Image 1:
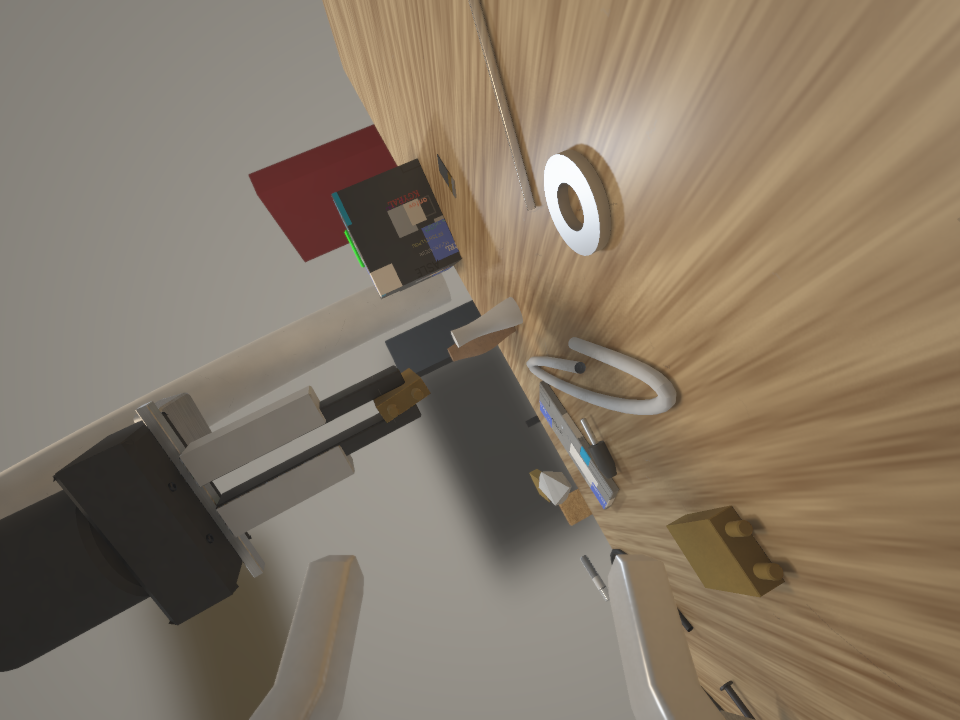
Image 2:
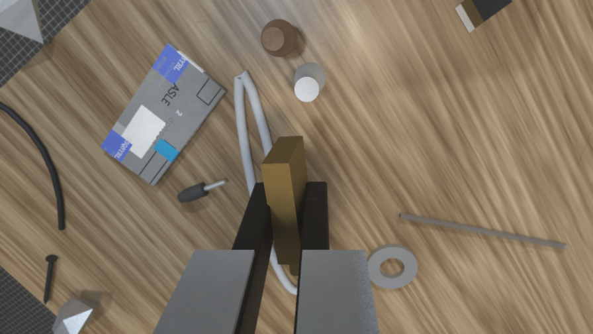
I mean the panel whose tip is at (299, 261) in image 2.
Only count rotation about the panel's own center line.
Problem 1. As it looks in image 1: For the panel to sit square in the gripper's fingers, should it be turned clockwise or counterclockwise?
Clockwise
